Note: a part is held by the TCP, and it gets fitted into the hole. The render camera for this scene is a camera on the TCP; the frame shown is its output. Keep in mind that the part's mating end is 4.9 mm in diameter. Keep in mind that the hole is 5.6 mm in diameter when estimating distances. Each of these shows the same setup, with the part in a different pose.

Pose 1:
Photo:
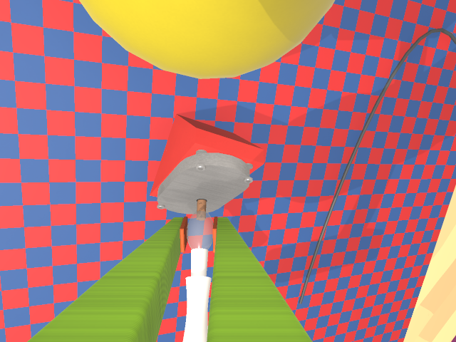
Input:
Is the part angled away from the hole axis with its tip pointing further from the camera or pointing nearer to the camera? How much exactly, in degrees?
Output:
0°
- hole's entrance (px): (201, 200)
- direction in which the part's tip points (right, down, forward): [0.00, -0.88, 0.48]

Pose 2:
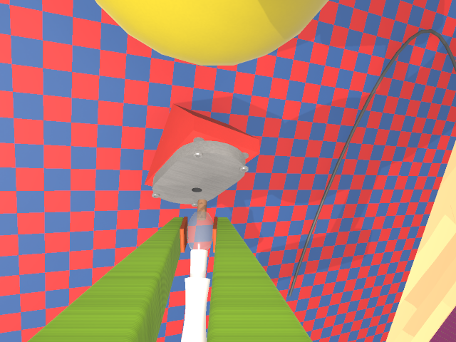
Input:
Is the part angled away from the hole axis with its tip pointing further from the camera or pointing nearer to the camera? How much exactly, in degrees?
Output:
nearer, 3°
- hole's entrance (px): (196, 190)
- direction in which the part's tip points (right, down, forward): [0.02, -0.90, 0.43]

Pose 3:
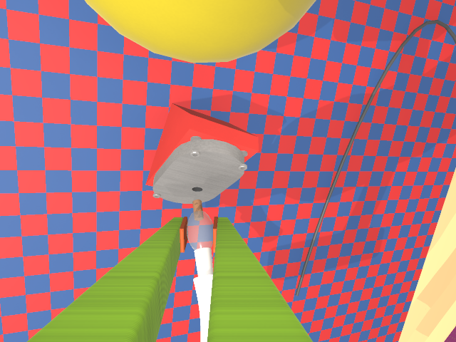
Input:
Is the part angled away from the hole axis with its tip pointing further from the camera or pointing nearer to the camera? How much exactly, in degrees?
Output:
further, 1°
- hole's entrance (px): (197, 189)
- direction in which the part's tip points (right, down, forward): [-0.15, -0.87, 0.47]
